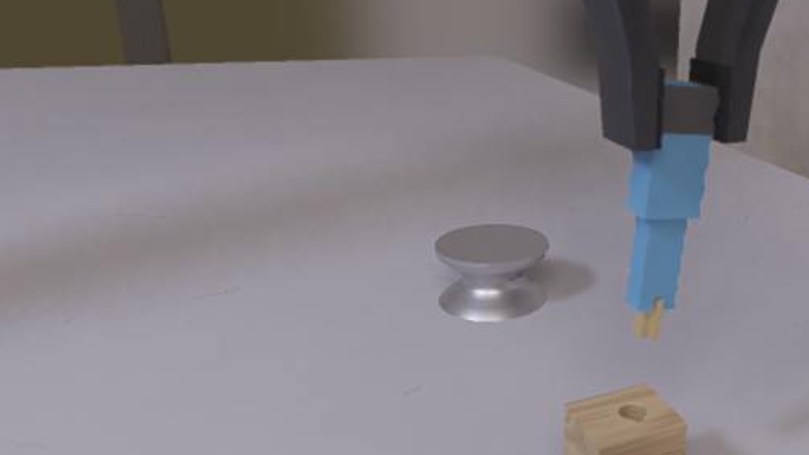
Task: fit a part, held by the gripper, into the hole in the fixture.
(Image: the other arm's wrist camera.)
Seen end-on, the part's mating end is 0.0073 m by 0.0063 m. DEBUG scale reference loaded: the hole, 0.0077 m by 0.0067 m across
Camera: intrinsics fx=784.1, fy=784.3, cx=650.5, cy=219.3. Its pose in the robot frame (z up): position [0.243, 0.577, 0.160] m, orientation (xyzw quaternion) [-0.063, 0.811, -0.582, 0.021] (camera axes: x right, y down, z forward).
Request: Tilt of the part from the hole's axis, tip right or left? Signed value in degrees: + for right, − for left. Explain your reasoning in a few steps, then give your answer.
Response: Tip at [645, 332]
50 mm back along its center line: [676, 114]
If it were straight, that would be at [654, 114]
The difference has a component of 22.5 px right
At about 4.79 px/mm, that's 22.5 / 4.79 = 4.7 mm
Its tail end leans asin(4.7 / 50) = 5° that way, so its tip points left
Final answer: -5
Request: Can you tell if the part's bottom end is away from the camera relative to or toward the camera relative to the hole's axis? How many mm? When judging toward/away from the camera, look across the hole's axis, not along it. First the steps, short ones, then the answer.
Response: Tip at [645, 332], hole at [632, 411]
Gap along the axis ≈ 22.3 mm
Pushed straight in, it lands at [641, 416]
Its miss has a component of 5.2 px toward the camera
Scale that way ≈ 2.34 px/mm
Offset = 5.2 / 2.34 = 2.2 mm
Final answer: 2.2 mm toward
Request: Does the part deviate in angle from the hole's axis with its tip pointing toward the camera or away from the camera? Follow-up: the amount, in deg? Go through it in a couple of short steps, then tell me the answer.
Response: If it were straight, the part would be seen about 63° from end-on
It's seen about 66° from end-on
Its tail end leans 66 - 63 = 3° away from the camera, so its tip points toward the camera
Final answer: 3 degrees toward
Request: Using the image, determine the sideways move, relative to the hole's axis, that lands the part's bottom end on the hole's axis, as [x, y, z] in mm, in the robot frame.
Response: [2.5, -1.9, 0.0]
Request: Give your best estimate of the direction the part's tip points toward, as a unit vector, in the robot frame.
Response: [0.09, 0.06, -0.99]
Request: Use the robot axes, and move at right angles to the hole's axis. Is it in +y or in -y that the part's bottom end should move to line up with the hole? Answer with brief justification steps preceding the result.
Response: Move right ≈ -2.2 mm, along [-0.99, -0.12, 0.00]
Move away from the camera ≈ 2.2 mm, along [0.12, -0.99, 0.00]
y: -2.2 × -0.12 + 2.2 × -0.99 = -1.9 mm
Final answer: -y
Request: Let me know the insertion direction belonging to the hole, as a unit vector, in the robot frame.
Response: [0.00, 0.00, -1.00]
